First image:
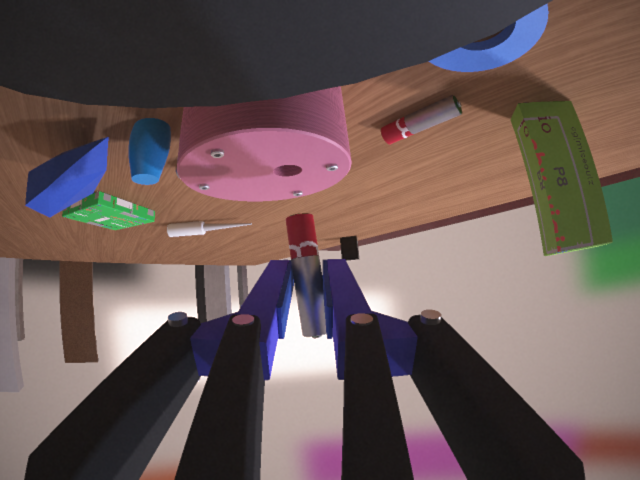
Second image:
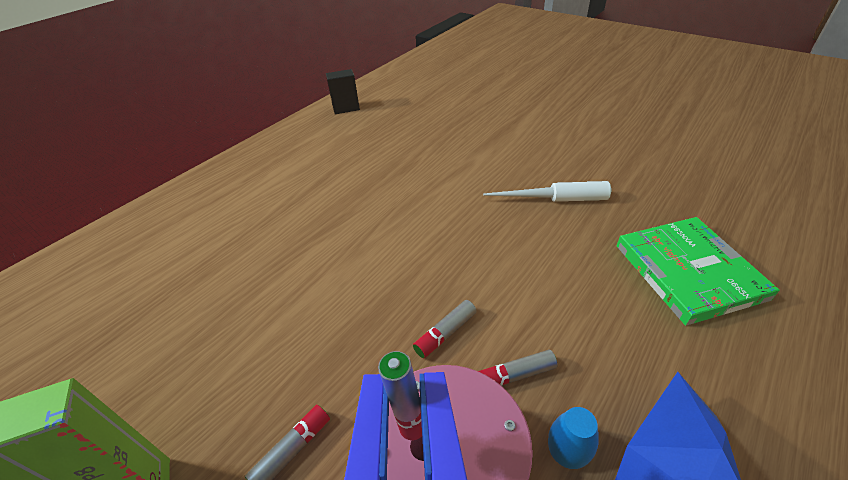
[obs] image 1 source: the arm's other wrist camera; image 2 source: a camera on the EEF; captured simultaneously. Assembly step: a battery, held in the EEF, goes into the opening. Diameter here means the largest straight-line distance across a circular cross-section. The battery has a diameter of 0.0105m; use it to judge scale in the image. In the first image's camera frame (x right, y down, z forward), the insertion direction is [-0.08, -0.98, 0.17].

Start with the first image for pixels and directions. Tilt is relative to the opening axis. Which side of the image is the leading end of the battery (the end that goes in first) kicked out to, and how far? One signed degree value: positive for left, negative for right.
4°
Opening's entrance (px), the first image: (287, 170)
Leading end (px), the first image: (299, 216)
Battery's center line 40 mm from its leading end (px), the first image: (315, 323)
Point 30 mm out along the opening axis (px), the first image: (292, 246)
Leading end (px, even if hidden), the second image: (412, 426)
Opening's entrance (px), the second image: (423, 446)
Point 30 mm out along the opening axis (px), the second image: (419, 413)
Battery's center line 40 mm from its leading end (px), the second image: (396, 371)
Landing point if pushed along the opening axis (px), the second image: (415, 446)
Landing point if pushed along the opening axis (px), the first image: (296, 170)
